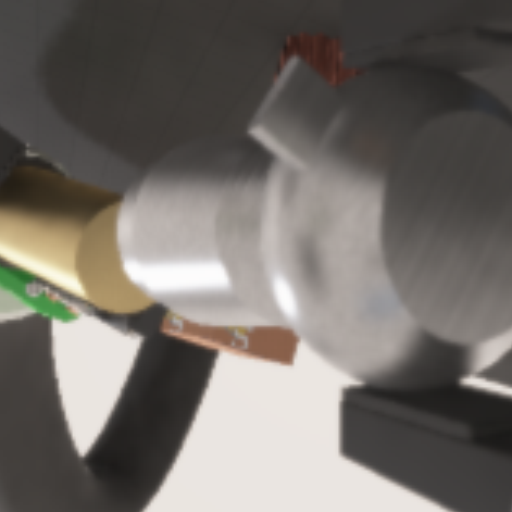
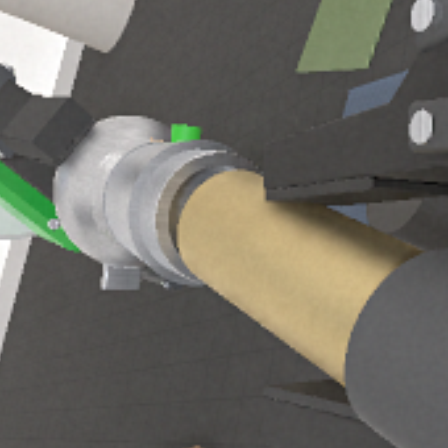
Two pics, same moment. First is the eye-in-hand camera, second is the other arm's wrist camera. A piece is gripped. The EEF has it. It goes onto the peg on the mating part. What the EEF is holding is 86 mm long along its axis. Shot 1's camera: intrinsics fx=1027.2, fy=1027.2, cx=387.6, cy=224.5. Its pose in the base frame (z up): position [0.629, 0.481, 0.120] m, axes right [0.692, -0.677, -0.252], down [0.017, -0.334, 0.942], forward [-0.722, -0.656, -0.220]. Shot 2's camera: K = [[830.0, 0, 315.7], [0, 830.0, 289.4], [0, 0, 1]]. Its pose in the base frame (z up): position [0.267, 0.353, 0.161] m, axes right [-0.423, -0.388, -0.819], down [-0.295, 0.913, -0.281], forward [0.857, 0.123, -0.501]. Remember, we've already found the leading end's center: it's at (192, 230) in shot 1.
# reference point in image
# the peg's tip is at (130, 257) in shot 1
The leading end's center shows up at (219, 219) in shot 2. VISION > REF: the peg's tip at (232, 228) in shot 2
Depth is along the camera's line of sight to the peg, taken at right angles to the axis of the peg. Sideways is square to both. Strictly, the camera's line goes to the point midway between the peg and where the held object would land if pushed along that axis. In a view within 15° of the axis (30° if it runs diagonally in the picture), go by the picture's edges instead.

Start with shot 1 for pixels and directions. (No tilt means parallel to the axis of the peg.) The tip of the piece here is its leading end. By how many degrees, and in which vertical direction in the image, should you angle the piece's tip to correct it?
8° up

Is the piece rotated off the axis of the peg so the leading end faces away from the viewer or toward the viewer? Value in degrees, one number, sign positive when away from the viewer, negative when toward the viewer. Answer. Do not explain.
7

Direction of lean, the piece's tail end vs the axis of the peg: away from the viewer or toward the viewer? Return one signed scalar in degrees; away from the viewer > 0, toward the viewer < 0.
-7
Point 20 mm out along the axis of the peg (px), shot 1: (174, 275)
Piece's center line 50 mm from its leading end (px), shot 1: (329, 229)
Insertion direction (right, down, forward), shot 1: [-0.64, -0.16, 0.75]
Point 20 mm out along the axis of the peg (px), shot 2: (191, 204)
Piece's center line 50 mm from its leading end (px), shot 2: (154, 199)
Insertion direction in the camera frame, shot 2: [0.55, 0.34, -0.77]
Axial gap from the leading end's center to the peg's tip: 22.2 mm
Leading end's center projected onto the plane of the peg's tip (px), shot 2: (266, 247)
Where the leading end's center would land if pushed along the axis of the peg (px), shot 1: (141, 213)

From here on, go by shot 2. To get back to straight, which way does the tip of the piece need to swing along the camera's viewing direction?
Away from the camera

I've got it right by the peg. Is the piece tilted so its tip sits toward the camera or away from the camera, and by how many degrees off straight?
Tip toward the camera, 9°

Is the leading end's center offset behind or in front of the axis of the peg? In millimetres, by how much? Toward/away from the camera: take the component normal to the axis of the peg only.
Behind, 9.8 mm

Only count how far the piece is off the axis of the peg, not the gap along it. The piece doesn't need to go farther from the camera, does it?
No, it doesn't.
